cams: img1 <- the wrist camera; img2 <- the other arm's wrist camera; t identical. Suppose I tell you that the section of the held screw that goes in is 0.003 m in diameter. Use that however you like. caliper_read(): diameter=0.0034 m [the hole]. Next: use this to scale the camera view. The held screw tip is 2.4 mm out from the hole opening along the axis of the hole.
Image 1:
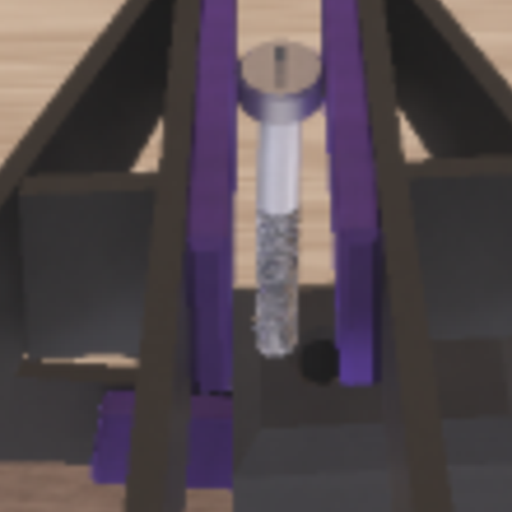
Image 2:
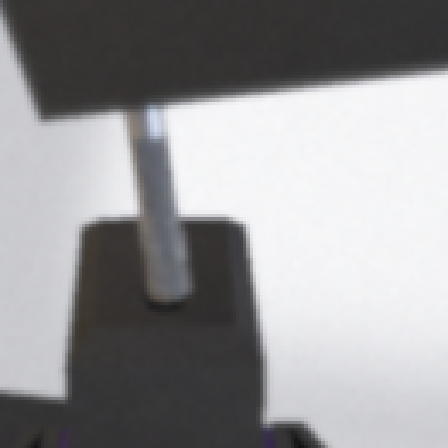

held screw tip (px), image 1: (276, 340)
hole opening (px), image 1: (321, 355)
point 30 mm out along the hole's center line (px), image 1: (321, 46)
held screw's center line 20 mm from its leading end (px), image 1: (280, 110)
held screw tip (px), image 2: (170, 289)
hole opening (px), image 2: (165, 295)
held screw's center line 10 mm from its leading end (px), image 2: (152, 165)
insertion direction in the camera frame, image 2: [0.00, 0.93, 0.38]
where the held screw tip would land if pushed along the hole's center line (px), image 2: (170, 318)
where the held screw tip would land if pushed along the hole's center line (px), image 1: (276, 362)
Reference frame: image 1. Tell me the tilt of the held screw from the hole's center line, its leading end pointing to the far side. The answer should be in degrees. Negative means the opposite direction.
-7
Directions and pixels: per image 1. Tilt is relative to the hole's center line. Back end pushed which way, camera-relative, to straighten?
Toward the camera.
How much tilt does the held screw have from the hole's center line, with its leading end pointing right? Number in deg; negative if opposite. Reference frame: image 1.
-2
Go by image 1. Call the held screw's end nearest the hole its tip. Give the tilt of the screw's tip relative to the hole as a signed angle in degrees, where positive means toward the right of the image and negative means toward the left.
-2°
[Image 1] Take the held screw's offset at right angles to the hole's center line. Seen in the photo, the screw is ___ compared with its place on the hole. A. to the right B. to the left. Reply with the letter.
B
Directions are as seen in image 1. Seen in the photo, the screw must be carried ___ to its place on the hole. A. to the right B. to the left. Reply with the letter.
A
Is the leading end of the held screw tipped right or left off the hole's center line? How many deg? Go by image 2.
right, 7°
